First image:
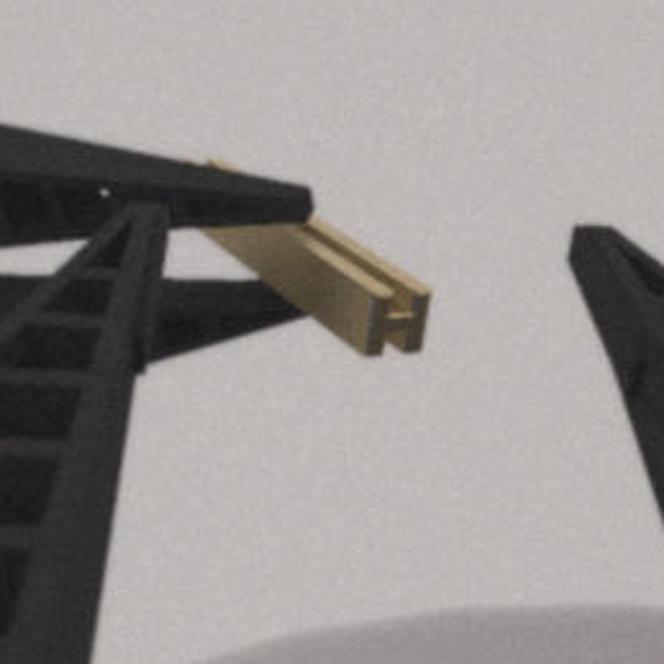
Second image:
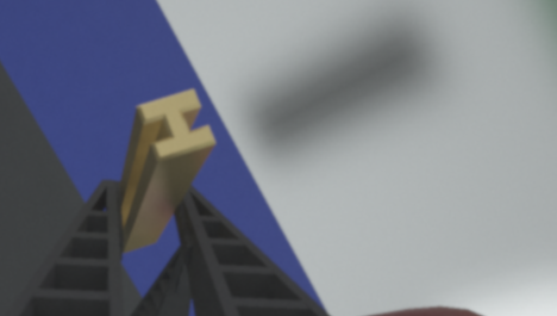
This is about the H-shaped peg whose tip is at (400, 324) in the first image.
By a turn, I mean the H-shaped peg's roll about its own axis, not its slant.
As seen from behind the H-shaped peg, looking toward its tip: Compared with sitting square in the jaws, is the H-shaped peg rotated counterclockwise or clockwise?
counterclockwise
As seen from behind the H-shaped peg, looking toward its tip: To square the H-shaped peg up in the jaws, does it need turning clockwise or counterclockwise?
clockwise
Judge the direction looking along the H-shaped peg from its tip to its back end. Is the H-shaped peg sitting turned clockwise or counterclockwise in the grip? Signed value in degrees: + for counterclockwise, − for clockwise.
-21
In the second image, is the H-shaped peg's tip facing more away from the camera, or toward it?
away
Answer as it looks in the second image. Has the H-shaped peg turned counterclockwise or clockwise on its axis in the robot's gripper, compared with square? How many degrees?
counterclockwise, 21 degrees
